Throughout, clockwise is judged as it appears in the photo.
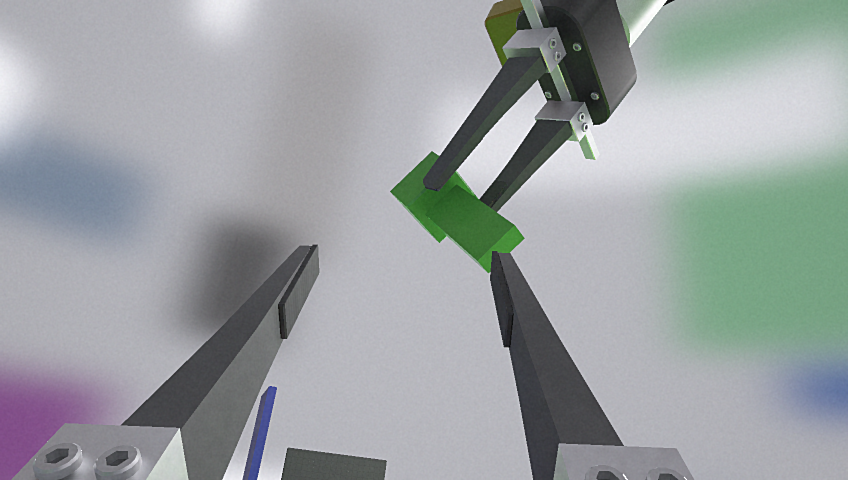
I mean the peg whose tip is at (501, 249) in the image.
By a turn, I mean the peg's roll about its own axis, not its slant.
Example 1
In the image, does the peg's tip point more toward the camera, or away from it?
toward
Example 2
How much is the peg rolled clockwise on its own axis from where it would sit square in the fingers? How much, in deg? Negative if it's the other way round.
-5
